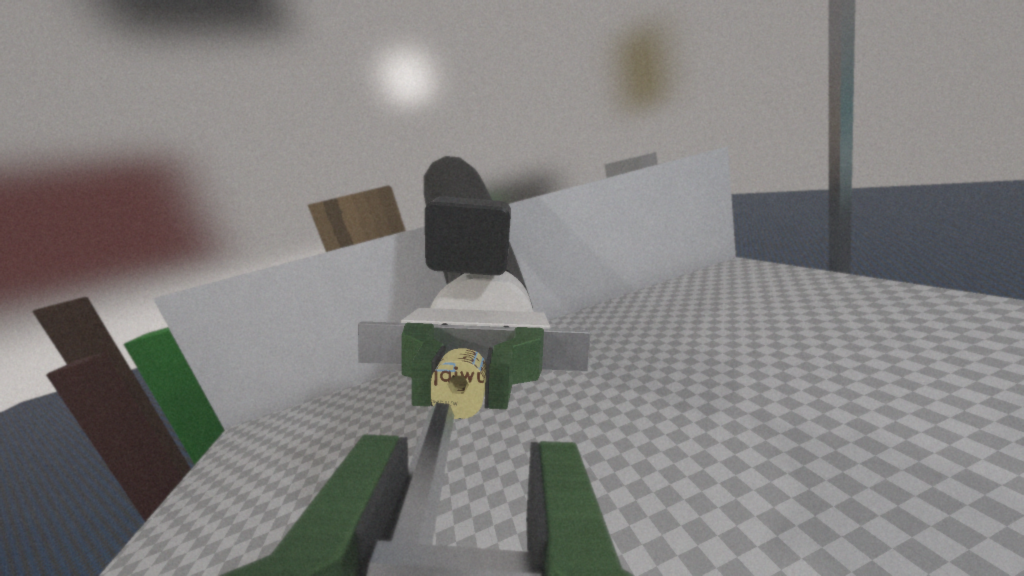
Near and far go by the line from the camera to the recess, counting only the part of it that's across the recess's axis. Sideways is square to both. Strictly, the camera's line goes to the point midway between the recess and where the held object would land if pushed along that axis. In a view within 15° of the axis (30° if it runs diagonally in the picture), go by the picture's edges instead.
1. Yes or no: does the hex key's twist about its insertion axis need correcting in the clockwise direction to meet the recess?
No
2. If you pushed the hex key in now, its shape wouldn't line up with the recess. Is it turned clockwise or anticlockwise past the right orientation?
It's turned clockwise past it.
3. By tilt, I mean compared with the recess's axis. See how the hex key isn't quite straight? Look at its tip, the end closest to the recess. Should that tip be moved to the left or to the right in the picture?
Right
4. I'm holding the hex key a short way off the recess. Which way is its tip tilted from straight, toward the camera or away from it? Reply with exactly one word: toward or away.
away
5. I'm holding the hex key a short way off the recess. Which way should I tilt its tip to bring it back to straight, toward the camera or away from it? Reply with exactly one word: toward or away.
toward
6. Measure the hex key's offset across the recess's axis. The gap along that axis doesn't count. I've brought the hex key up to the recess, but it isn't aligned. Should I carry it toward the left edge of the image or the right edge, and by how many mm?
The right edge, 1.5 mm
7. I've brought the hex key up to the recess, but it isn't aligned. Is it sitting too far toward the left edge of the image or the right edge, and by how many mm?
The left edge, 1.5 mm
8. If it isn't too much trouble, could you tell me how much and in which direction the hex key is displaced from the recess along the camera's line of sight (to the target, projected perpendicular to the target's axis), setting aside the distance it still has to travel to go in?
2.0 mm toward the camera
